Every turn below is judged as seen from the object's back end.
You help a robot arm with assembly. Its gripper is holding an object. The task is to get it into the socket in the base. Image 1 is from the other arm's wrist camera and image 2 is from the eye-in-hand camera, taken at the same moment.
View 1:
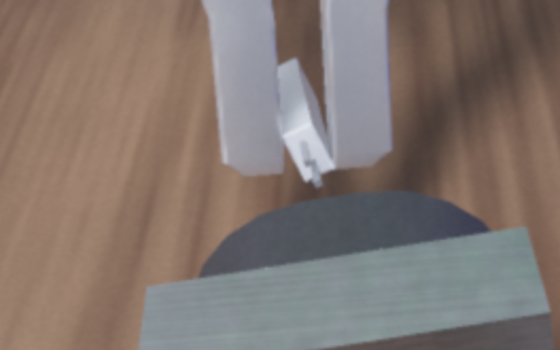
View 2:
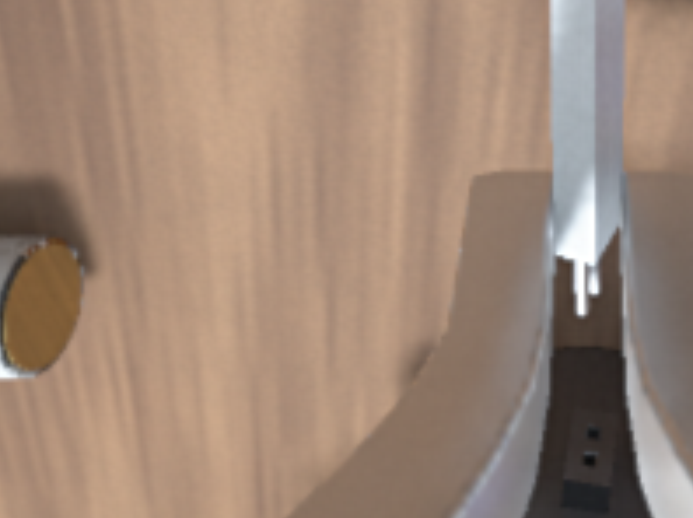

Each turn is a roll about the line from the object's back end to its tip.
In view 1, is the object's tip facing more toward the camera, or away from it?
toward
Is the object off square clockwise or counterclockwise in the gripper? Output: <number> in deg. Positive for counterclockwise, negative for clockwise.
-22
